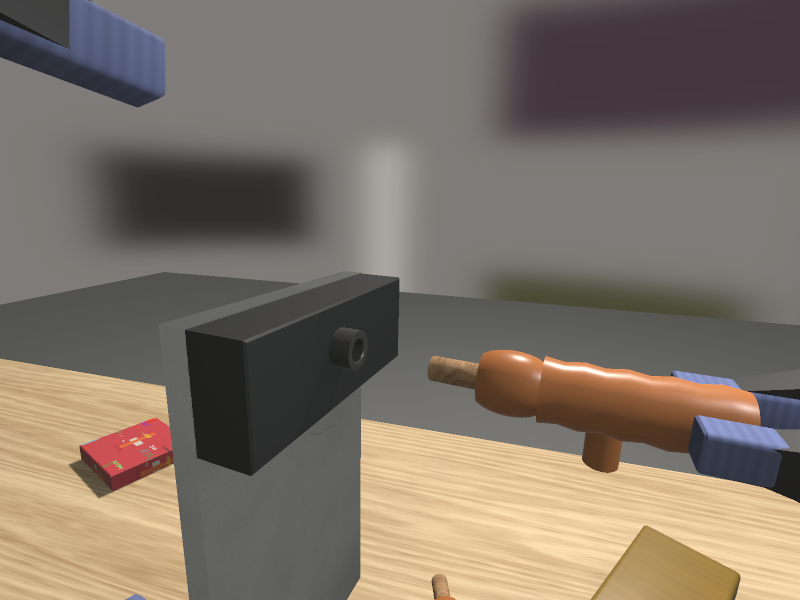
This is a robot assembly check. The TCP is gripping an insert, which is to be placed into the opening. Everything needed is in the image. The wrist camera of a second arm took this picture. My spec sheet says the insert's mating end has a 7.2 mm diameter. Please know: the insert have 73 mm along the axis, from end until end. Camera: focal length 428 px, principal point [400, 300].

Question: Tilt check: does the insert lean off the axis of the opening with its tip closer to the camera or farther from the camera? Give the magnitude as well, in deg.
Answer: Farther, 1°
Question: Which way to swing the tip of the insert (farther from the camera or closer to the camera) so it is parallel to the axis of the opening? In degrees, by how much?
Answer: Closer, 1°
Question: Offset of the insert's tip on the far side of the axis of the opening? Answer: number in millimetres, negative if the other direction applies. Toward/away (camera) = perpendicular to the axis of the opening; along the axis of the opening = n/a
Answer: 0.6
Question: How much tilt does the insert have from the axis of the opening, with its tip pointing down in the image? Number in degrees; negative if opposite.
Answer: -1
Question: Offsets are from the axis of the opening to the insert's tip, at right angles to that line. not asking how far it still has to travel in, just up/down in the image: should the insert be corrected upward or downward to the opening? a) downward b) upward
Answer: b
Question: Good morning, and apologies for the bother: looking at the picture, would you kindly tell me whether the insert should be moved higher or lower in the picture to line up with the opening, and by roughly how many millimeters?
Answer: Higher, by 1.3 mm
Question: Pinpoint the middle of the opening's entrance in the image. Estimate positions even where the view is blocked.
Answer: [358, 350]
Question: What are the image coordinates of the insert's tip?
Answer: [431, 367]
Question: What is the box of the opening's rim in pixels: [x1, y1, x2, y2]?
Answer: [352, 338, 364, 362]
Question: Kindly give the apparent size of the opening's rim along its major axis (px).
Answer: 25 px
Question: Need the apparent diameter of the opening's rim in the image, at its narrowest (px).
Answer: 11 px
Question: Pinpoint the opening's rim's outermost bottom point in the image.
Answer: [356, 362]
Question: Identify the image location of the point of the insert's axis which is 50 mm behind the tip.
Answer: [626, 405]
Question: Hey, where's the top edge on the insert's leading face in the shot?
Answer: [433, 355]
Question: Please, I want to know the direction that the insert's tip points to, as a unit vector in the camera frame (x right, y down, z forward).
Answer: [-0.91, -0.12, 0.39]
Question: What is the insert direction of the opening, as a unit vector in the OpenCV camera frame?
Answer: [-0.92, -0.11, 0.37]
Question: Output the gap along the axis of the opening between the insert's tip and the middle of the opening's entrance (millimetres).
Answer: 23.8 mm
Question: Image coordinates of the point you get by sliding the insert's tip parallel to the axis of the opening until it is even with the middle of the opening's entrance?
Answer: [358, 354]
